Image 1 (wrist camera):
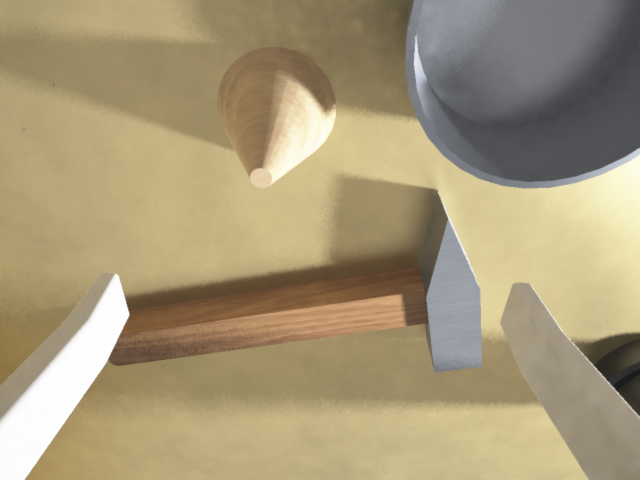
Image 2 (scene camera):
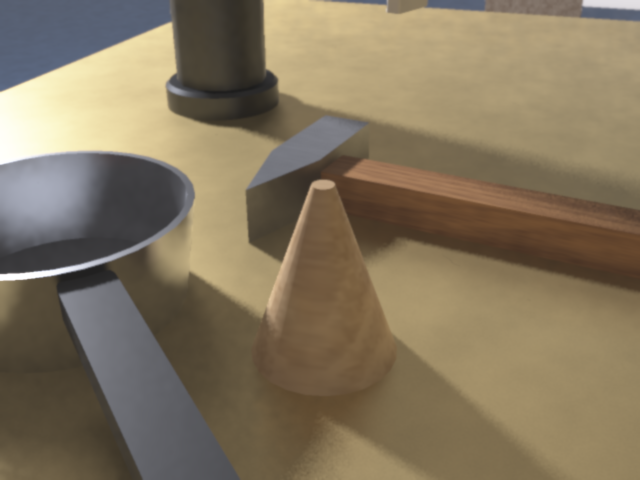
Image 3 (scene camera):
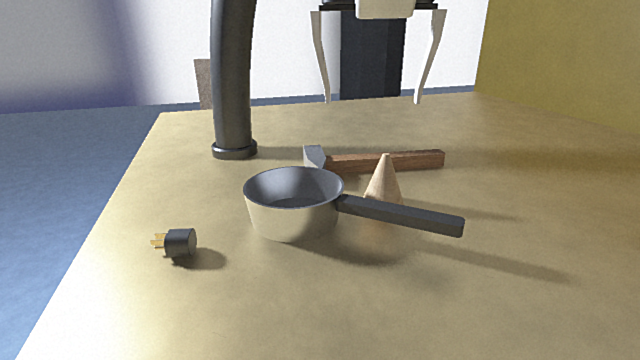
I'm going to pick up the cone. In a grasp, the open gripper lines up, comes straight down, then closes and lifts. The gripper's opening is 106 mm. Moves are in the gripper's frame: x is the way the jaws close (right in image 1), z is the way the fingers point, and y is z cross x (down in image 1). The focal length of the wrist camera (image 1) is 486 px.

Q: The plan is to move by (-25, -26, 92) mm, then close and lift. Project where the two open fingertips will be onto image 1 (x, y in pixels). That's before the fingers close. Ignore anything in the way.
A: (124, 90) and (389, 97)

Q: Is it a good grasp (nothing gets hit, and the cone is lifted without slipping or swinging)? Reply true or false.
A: false

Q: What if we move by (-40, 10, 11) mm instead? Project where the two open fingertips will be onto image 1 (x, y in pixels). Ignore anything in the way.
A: (13, 293) and (357, 301)

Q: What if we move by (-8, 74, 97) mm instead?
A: (200, 276) and (401, 281)

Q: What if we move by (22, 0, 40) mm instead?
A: (227, 219) and (534, 226)

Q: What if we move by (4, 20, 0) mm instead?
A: (150, 344) and (502, 352)

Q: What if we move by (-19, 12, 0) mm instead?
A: (67, 324) and (432, 332)

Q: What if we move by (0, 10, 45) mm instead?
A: (171, 232) and (462, 239)

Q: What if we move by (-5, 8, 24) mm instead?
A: (137, 263) and (461, 271)
